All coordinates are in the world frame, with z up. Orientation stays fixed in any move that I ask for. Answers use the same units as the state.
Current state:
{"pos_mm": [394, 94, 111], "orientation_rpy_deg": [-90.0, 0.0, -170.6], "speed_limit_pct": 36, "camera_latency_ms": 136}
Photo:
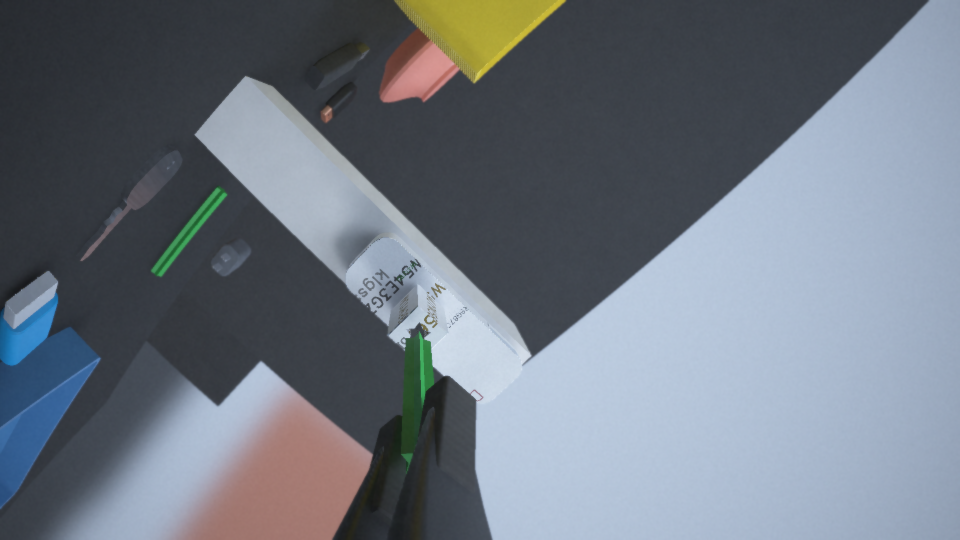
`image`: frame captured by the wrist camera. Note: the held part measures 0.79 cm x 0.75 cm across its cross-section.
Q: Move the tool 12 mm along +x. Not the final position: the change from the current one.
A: [12, 0, 0]
